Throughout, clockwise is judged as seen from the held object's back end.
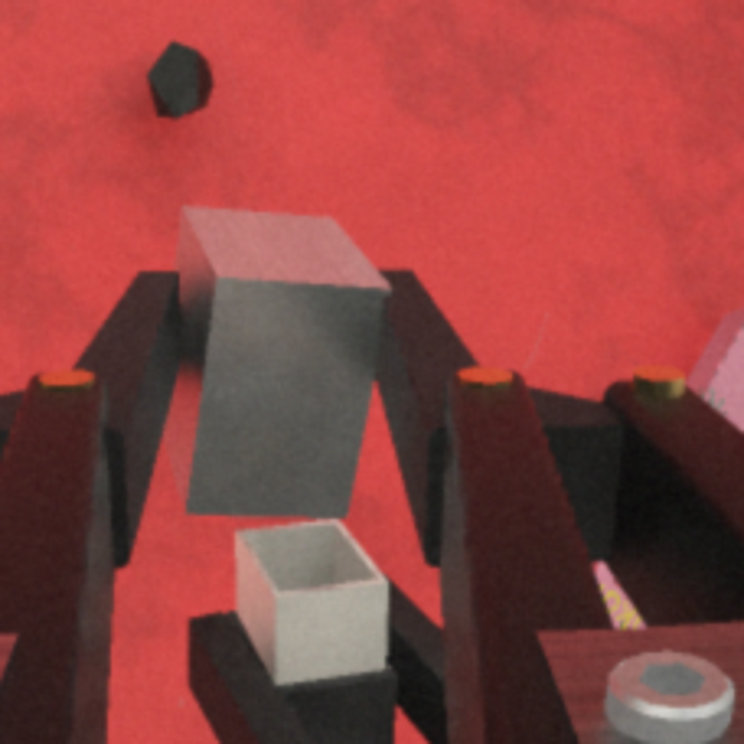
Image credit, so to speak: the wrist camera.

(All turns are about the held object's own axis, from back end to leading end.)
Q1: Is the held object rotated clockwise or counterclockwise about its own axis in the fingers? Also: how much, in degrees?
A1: counterclockwise, 12 deg
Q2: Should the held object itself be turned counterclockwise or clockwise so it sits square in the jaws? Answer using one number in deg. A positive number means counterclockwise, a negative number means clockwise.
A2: -12
